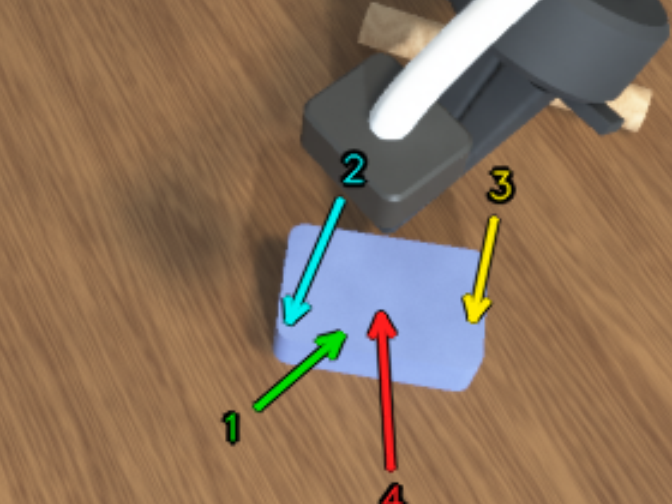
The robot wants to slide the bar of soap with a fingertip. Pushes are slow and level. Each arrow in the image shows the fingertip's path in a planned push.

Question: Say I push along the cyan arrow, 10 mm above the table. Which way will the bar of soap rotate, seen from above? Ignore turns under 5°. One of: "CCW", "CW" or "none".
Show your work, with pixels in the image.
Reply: The push goes from (340, 200) to (289, 320).
In the image, it goes mostly down.
The center of mass is at (379, 306).
The push's line passes left of the center of mass.
Pushing down, left of the center of mass, turns it counterclockwise.
Answer: CCW
